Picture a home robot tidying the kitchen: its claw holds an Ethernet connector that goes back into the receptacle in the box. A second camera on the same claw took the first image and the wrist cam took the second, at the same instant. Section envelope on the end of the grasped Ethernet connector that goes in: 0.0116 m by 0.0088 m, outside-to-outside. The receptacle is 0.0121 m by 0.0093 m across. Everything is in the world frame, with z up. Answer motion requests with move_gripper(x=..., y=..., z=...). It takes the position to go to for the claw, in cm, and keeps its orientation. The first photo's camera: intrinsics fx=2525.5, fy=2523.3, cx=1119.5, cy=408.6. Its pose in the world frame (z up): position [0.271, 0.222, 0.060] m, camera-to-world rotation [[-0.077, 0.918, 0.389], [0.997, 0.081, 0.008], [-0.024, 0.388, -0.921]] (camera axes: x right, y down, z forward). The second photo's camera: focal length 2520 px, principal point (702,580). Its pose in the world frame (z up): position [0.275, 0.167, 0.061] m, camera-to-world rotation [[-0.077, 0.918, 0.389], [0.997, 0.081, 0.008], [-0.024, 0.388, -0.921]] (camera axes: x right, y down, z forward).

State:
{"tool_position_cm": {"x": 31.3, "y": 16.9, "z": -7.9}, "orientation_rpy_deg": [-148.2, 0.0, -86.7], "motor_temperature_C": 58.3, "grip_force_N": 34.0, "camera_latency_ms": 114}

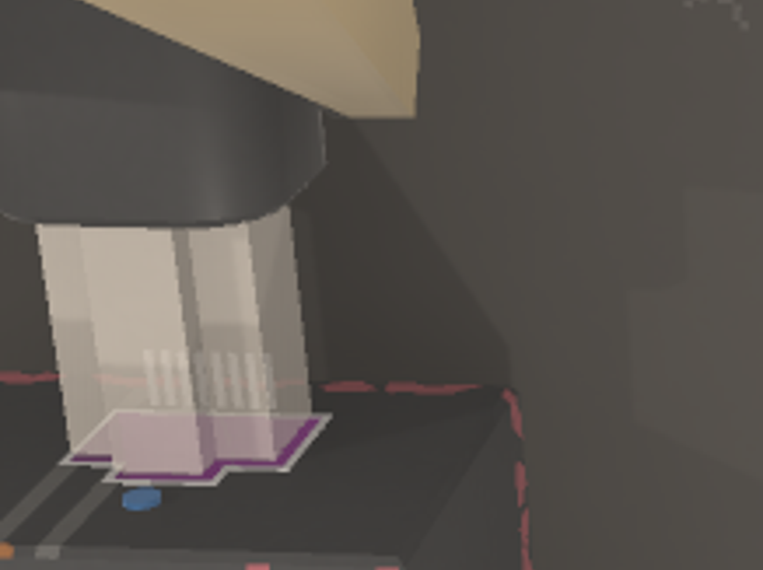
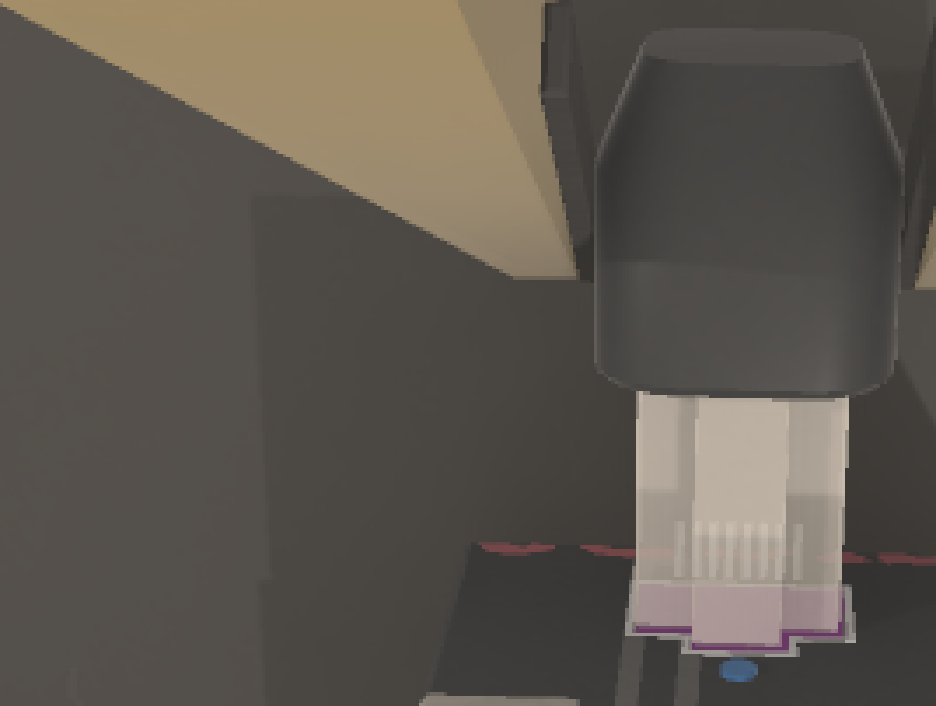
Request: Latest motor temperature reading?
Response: 58.3 C
